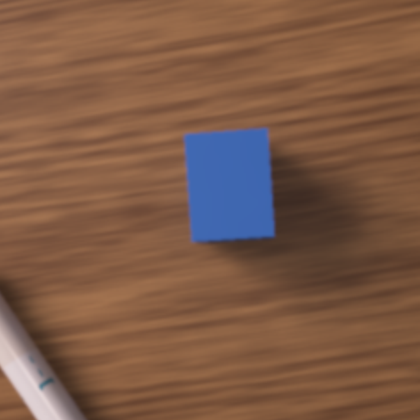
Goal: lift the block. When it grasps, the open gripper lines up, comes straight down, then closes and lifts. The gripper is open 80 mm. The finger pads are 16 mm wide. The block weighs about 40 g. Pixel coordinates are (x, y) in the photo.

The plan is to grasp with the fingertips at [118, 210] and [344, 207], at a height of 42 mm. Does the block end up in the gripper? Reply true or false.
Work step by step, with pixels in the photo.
Way in: clear.
Between the pads: nothing. They close 3 mm short of it.
Answer: false
